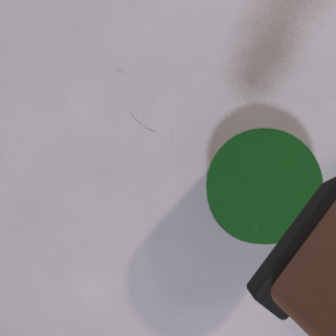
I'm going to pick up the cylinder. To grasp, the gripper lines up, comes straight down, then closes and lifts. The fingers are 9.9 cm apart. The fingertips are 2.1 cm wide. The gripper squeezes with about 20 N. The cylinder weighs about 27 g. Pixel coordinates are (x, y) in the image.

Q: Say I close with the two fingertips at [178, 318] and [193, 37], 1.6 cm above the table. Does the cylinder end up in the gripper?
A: No
